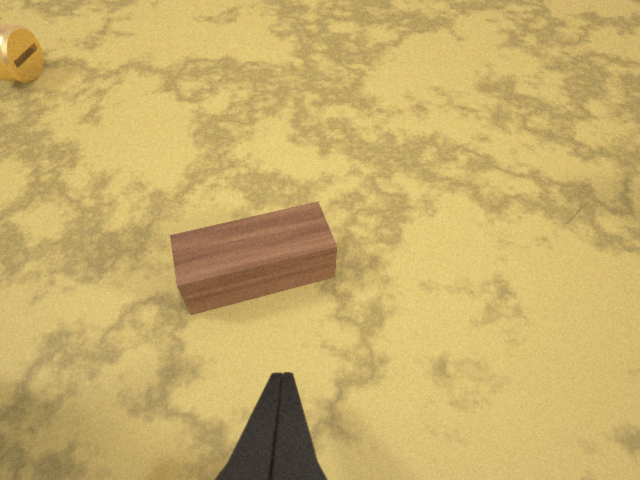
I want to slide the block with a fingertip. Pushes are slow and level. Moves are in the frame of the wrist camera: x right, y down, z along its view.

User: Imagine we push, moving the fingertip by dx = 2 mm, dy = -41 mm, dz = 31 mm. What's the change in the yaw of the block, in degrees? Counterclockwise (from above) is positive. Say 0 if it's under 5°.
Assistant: 17

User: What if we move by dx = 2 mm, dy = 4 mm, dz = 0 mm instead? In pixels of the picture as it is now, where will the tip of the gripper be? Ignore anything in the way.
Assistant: [290, 389]

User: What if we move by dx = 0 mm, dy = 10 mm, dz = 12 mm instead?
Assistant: [285, 396]
